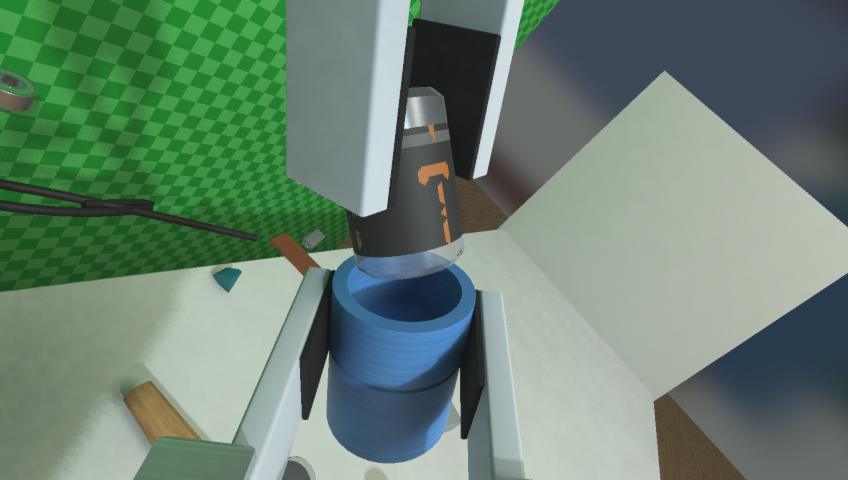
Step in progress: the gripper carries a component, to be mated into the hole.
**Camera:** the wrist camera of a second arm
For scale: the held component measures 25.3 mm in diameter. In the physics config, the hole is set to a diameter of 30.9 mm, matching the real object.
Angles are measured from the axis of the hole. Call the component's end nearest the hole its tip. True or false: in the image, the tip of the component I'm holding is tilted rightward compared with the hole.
True

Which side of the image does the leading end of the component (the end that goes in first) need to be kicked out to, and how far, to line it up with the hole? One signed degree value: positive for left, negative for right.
17°

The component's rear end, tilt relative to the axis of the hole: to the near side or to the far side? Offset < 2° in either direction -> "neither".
far side

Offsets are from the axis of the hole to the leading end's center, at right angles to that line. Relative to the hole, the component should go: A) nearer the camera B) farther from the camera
B

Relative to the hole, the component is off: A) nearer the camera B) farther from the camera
A
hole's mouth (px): (405, 283)
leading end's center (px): (412, 263)
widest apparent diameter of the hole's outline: 115 px
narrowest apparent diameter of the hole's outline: 67 px
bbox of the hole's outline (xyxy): [347, 253, 461, 321]
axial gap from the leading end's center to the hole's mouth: 13.9 mm
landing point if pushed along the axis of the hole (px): (405, 310)
